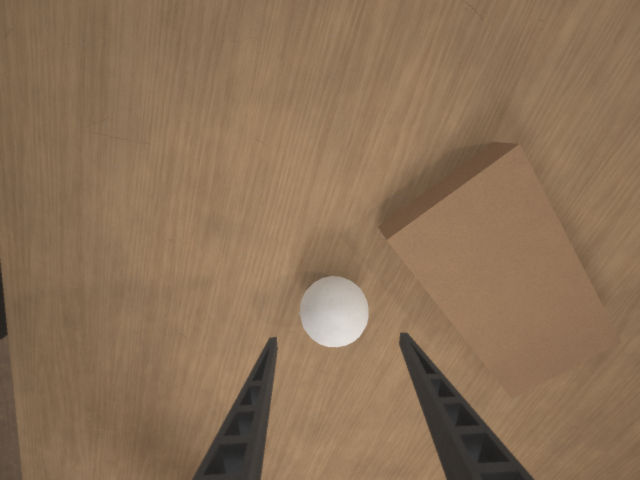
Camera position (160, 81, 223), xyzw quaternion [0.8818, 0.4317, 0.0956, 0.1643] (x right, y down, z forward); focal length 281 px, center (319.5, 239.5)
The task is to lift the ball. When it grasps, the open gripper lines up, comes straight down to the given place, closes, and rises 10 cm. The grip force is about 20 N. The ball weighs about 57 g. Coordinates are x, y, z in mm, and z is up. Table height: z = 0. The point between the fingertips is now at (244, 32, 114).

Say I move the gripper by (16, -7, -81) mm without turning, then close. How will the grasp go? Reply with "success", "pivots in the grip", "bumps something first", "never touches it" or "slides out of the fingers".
slides out of the fingers

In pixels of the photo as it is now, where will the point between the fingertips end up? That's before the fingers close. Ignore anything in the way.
(334, 284)

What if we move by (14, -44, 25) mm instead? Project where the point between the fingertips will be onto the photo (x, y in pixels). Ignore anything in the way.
(283, 444)

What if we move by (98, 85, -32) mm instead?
(530, 333)

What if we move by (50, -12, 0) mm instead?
(374, 407)

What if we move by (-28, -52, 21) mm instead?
(207, 394)

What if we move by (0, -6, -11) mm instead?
(327, 331)

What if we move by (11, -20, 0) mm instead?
(319, 373)

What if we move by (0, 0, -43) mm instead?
(332, 292)

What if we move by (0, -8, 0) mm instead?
(325, 348)
